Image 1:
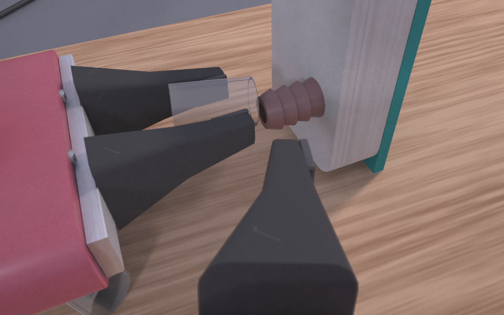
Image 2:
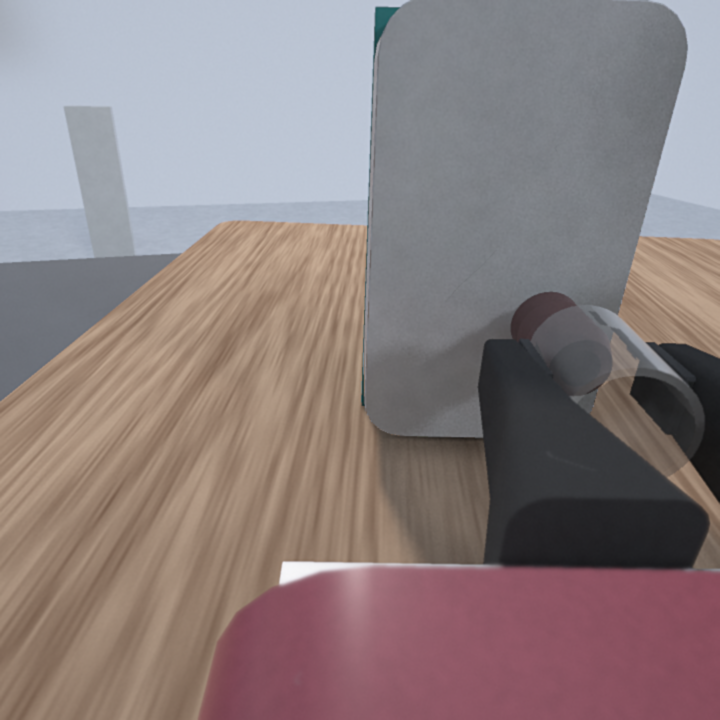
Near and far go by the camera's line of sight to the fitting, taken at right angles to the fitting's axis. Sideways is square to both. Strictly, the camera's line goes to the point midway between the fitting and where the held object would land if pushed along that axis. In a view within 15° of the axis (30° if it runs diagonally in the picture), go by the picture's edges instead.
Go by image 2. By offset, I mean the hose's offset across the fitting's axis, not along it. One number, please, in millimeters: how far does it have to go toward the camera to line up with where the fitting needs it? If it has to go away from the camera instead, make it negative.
-5.4 mm
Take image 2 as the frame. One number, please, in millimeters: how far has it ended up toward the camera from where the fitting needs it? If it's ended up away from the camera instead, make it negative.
+5.4 mm
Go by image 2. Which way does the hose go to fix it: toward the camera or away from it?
Away from the camera, 5.4 mm.
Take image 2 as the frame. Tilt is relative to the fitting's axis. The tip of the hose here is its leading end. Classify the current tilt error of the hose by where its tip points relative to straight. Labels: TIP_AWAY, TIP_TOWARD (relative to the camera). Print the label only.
TIP_AWAY
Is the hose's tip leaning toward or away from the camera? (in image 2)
It's leaning away from the camera.
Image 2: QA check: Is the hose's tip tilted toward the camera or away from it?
The tip is tilted 10° away from the camera.
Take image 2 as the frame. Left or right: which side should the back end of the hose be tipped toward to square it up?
Right
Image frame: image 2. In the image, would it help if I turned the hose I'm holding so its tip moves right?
No
